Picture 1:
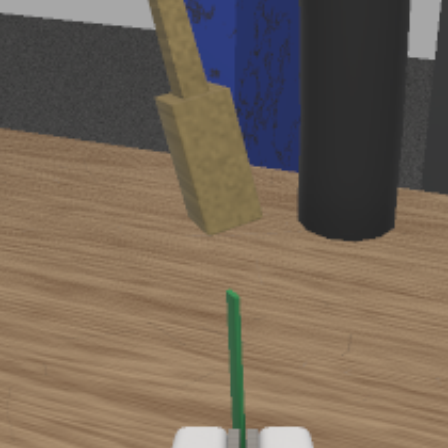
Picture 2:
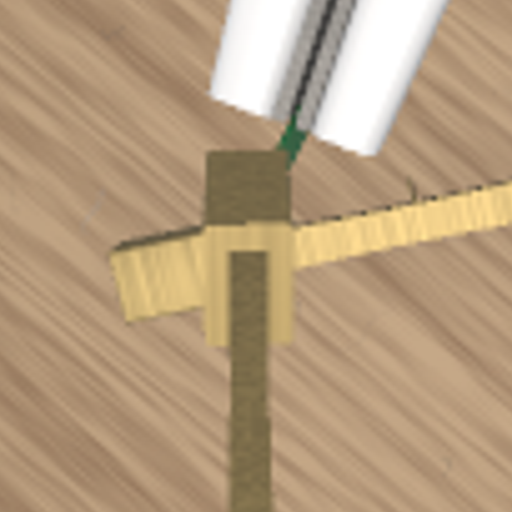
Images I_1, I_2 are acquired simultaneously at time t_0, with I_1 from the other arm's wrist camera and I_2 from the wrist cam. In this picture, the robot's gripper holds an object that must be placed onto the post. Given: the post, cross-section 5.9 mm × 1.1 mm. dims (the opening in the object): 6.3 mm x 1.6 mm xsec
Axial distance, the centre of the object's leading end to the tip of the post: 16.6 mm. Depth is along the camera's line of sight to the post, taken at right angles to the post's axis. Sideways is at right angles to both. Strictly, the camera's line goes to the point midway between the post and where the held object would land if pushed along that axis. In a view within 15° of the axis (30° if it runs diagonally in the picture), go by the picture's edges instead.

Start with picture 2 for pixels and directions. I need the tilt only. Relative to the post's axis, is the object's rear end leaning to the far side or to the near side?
near side
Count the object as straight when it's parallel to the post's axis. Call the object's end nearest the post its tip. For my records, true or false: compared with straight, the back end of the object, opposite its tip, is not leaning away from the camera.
True
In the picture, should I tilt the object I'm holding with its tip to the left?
No
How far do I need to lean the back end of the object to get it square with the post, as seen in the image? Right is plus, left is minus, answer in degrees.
-11°
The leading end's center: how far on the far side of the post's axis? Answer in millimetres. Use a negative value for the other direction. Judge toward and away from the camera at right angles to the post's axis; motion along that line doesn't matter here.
-11.2
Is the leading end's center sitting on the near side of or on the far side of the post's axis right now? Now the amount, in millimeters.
11.2 mm to the near side
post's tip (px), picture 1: [232, 293]
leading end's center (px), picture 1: [224, 218]
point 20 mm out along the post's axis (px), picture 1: [228, 186]
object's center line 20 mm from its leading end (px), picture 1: [193, 103]
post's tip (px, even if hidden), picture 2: [250, 223]
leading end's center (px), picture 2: [247, 205]
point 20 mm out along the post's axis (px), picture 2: [212, 296]
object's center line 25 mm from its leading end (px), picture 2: [248, 298]
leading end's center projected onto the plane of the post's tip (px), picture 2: [277, 149]
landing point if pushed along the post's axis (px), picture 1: [229, 312]
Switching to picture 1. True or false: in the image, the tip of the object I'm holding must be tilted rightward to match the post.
False
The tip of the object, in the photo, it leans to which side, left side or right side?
right
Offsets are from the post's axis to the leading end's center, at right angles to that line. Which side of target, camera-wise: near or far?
Near.
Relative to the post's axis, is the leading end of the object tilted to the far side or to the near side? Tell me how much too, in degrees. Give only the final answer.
5° to the far side
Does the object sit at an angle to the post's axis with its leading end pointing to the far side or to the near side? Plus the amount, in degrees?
5° to the far side
